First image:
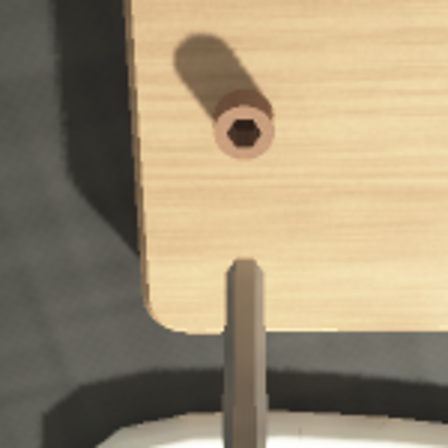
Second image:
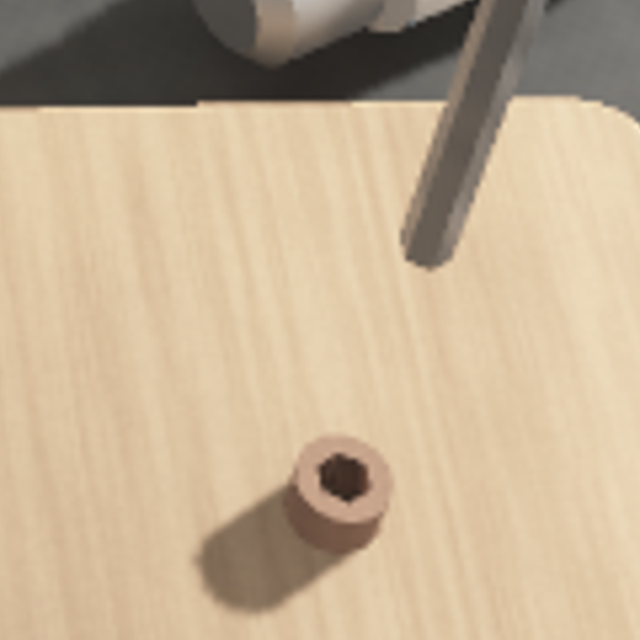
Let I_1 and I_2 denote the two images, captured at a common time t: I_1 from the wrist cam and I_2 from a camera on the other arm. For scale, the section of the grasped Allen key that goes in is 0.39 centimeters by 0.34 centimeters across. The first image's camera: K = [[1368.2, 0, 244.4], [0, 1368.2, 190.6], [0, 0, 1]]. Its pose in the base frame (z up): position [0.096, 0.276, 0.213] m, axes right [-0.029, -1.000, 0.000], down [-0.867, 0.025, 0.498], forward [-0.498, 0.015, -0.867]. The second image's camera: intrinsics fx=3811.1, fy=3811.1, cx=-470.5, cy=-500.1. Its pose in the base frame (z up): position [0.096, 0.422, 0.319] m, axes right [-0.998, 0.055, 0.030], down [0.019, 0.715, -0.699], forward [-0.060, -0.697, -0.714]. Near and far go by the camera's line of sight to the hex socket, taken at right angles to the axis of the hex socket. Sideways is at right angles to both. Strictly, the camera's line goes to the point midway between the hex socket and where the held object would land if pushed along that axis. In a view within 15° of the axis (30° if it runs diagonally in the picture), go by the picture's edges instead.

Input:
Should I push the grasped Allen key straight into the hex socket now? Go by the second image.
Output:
Yes. It's lined up and straight, so guide it straight in.
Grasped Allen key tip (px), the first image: [244, 271]
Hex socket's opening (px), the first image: [244, 133]
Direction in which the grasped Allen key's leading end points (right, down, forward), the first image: [0.00, -0.50, 0.87]
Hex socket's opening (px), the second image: [344, 477]
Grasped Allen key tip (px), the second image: [425, 249]
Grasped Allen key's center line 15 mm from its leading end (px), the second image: [469, 124]
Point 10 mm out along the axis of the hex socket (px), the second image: [369, 407]
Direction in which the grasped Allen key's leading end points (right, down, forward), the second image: [-0.03, 0.70, 0.71]
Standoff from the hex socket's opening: 30.6 mm
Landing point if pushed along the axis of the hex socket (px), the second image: [344, 476]
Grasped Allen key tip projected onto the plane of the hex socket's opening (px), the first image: [244, 133]
